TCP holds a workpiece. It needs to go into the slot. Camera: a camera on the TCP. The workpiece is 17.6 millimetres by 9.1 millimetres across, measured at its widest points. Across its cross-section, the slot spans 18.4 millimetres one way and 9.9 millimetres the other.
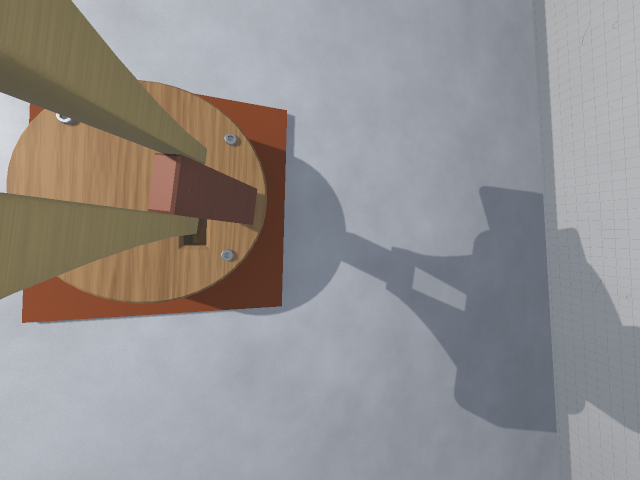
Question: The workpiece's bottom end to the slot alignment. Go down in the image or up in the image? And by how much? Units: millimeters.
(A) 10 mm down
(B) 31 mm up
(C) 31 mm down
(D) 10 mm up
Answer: A

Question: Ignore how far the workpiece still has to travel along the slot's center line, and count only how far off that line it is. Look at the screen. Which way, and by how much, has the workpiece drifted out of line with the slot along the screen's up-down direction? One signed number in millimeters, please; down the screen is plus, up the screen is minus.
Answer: -10 mm

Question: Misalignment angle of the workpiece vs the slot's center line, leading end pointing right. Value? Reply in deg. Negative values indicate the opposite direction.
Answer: 29

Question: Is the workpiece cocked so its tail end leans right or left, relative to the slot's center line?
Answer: left

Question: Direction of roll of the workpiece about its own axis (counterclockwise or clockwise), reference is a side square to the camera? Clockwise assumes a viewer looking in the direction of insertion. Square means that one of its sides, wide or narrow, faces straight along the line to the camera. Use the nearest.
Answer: counterclockwise

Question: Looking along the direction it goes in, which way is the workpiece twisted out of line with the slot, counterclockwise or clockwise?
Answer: It's twisted 6° clockwise out of line.

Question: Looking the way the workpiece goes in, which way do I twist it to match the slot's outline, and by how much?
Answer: Counterclockwise, 6°

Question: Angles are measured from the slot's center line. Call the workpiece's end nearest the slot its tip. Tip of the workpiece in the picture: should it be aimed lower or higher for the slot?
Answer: higher
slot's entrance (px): (194, 226)
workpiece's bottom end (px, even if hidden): (247, 206)
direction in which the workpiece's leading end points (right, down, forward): [0.19, 0.03, 0.98]

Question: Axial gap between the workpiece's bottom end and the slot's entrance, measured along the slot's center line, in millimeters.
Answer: Can't tell exactly when looking along the axis: about 0 to 9 mm. A look from the side would settle it.
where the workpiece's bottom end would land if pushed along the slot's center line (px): (247, 206)
